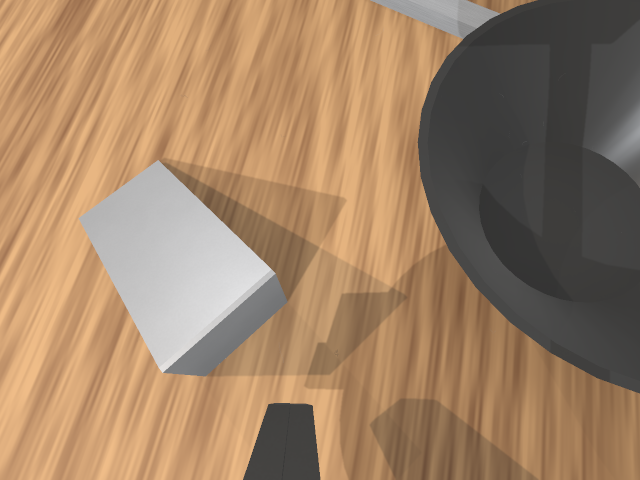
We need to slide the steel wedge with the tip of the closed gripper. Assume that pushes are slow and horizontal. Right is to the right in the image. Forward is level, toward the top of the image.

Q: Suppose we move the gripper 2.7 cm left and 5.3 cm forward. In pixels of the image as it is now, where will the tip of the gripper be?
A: [222, 255]

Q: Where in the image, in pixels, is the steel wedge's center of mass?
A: [188, 272]

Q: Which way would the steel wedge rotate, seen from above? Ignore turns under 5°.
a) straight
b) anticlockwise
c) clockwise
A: b

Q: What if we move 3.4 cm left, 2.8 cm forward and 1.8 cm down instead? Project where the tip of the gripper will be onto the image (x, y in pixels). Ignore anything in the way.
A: [208, 333]

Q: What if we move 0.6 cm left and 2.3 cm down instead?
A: [280, 410]
